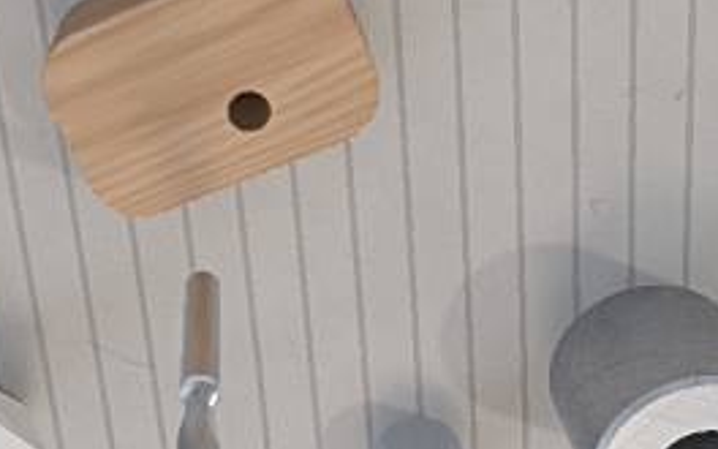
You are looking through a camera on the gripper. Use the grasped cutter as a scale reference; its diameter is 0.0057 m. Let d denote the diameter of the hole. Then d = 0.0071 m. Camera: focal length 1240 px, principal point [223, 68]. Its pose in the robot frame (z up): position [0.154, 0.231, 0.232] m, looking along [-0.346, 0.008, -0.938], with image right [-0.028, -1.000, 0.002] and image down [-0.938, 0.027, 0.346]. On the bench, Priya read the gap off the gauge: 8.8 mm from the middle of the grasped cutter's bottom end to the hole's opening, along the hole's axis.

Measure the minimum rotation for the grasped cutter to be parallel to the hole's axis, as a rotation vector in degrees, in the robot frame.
[0, 0, 0]
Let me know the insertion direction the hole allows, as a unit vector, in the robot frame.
[0.00, 0.00, -1.00]
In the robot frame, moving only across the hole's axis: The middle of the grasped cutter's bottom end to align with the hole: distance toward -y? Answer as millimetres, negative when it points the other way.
8.2
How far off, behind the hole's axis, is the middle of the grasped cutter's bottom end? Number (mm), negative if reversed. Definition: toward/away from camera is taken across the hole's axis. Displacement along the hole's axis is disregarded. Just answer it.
26.2
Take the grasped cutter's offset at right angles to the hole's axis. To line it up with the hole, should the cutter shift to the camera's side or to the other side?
the camera's side
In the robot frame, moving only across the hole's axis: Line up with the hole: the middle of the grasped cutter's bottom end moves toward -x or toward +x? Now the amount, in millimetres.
26.1 mm +x
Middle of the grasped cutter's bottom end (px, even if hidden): [202, 284]
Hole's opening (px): [249, 111]
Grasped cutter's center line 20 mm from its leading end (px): [201, 355]
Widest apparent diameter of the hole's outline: 44 px
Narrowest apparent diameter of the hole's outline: 41 px
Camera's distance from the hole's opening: 19.8 cm
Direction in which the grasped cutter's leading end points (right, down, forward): [0.00, -0.35, 0.94]
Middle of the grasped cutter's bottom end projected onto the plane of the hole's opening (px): [203, 257]
